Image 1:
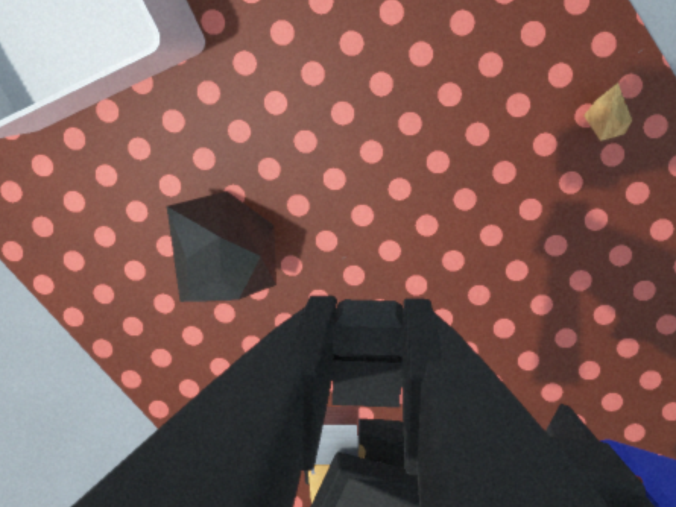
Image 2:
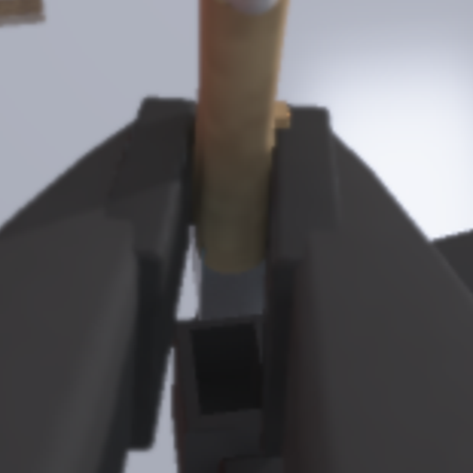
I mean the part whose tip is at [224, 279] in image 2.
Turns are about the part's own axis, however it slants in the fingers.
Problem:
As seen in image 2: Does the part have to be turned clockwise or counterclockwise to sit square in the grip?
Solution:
clockwise

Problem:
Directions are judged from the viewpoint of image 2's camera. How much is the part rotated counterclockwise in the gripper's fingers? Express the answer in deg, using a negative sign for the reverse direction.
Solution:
11

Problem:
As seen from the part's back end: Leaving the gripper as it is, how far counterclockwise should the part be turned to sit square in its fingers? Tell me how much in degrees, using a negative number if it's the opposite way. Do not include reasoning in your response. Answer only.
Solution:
-11

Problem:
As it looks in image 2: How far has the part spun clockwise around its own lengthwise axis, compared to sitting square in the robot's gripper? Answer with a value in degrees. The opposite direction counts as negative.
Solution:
-11
